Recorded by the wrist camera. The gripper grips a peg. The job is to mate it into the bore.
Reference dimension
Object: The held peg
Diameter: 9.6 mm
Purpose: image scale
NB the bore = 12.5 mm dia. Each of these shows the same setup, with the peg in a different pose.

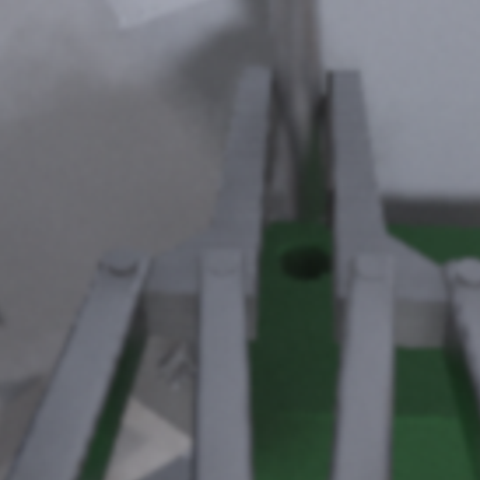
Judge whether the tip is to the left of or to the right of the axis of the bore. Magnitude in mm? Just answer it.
Left, 0.1 mm
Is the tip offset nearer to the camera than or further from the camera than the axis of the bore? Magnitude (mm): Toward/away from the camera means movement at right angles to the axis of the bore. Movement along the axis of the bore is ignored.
Nearer, 1.6 mm
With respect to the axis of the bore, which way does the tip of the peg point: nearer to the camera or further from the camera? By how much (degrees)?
Further, 8 degrees
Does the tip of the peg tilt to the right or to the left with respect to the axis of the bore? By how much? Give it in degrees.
Right, 4 degrees
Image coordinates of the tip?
(306, 206)
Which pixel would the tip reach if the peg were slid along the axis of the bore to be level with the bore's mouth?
(305, 264)
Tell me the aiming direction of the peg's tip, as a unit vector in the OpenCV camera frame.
[0.06, 0.82, 0.57]

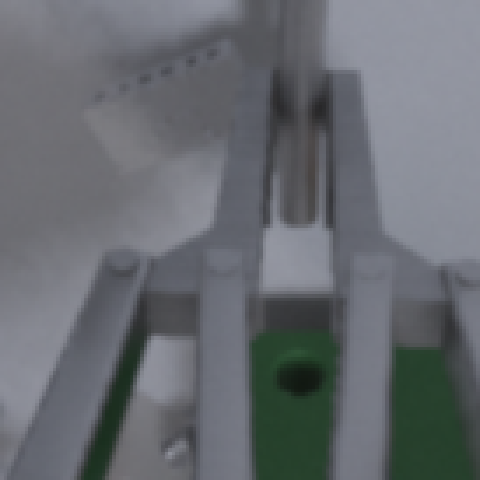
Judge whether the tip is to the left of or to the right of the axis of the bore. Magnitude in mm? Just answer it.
Left, 1.5 mm
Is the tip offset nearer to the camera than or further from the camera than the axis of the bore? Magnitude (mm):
Nearer, 1.4 mm
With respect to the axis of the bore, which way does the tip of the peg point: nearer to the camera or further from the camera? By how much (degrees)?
0 degrees
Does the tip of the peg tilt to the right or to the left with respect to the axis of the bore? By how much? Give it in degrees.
0 degrees
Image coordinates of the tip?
(298, 212)
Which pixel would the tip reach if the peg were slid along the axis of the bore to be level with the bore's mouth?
(293, 377)
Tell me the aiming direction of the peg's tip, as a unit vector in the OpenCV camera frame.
[-0.01, 0.86, 0.52]

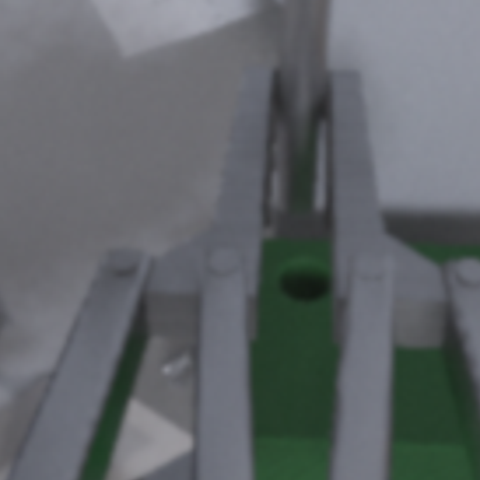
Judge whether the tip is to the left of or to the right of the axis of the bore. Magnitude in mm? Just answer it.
Left, 2.8 mm
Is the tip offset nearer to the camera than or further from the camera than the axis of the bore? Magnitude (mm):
0.0 mm
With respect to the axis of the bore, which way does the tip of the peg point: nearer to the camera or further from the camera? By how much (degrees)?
Further, 9 degrees
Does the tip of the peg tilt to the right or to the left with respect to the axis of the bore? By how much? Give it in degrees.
Left, 1 degree
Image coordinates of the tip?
(295, 199)
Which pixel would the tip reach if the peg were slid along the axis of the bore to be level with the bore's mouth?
(293, 278)
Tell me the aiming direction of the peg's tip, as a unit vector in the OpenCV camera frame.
[-0.03, 0.76, 0.65]

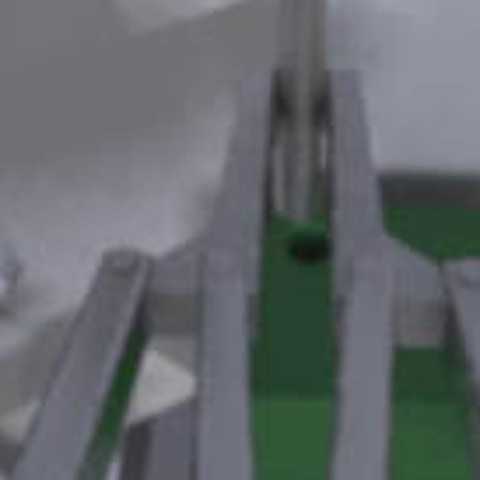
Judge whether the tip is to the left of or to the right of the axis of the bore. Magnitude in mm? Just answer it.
Left, 3.0 mm
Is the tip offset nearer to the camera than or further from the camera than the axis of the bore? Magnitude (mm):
Nearer, 11.7 mm
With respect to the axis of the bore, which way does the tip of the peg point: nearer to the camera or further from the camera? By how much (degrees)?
Nearer, 1 degree
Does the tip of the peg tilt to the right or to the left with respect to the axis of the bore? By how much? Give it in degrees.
0 degrees
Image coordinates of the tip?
(298, 205)
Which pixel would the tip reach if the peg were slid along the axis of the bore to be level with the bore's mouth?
(295, 280)
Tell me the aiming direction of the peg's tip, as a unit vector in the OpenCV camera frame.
[-0.01, 0.81, 0.58]

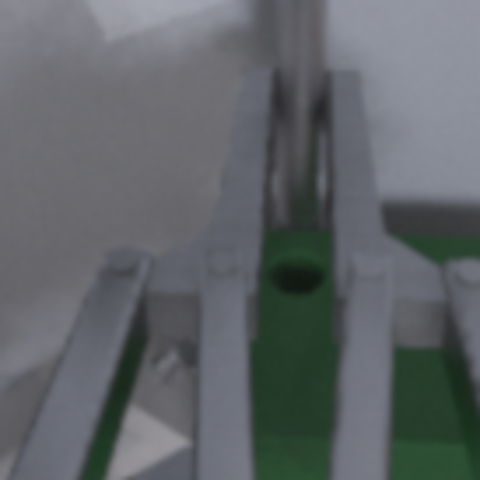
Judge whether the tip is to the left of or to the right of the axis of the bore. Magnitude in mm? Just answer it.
0.0 mm
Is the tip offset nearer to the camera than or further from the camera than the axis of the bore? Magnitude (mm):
0.0 mm
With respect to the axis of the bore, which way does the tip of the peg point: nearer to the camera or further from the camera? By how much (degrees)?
0 degrees
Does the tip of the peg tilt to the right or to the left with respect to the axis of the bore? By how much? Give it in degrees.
0 degrees
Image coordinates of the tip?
(298, 212)
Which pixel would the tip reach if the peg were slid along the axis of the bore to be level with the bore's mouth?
(296, 272)
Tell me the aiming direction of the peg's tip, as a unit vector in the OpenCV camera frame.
[-0.01, 0.86, 0.52]

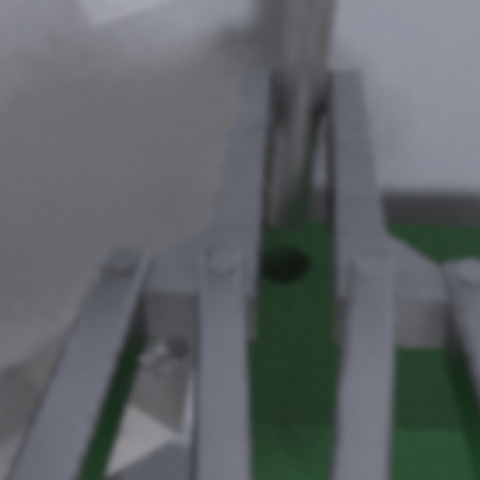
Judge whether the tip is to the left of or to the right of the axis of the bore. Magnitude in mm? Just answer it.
Right, 1.0 mm
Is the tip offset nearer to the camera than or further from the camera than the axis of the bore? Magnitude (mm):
Nearer, 1.2 mm
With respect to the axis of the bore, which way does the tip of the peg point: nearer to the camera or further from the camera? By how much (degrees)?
Nearer, 2 degrees
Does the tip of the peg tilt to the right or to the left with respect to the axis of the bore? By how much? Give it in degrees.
Left, 4 degrees
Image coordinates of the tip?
(287, 215)
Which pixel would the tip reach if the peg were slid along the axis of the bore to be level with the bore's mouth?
(286, 264)
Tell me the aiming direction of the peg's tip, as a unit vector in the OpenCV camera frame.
[-0.09, 0.87, 0.48]

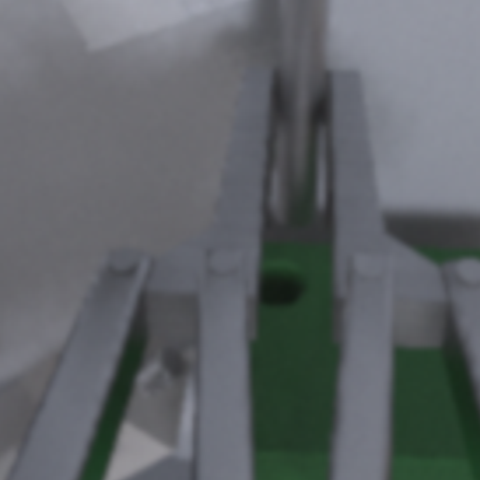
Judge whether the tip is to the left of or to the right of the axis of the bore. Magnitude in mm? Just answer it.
Right, 3.7 mm
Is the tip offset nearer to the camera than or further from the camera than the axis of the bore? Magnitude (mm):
Further, 1.5 mm
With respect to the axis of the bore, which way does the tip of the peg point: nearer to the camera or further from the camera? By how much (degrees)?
0 degrees
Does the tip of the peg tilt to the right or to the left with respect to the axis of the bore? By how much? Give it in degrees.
0 degrees
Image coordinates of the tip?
(296, 212)
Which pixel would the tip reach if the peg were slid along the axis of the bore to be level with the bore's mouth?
(293, 278)
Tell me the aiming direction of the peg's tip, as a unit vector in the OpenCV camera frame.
[-0.03, 0.86, 0.52]

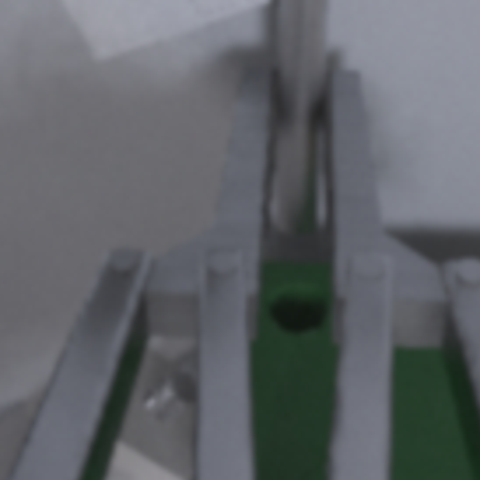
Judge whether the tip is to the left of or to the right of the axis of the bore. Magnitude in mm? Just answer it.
Left, 0.8 mm
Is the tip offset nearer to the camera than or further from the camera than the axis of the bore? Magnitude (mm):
Further, 9.8 mm
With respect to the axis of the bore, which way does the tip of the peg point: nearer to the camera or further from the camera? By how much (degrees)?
Nearer, 7 degrees
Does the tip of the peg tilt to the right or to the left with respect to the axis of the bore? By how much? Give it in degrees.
0 degrees
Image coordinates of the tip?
(297, 221)
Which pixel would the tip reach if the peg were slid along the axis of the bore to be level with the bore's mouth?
(296, 273)
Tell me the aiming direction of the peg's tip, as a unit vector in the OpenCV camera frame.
[-0.02, 0.92, 0.40]
